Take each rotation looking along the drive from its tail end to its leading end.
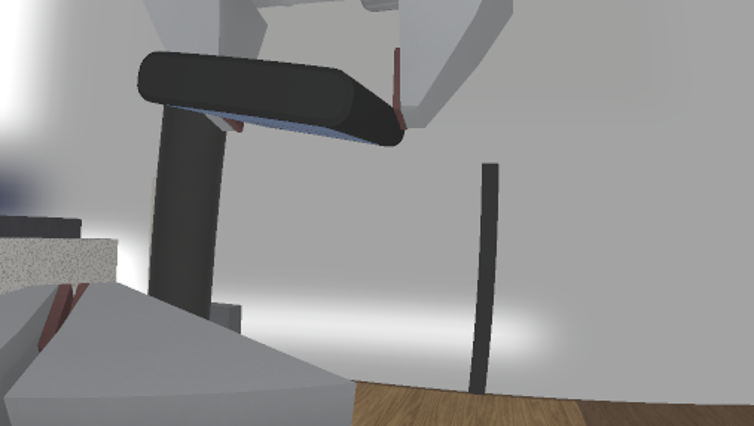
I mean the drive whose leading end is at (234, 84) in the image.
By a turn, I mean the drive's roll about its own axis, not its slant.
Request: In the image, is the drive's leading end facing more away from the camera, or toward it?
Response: Toward
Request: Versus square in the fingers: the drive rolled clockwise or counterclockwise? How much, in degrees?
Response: Counterclockwise, 10°
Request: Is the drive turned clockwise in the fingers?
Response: No
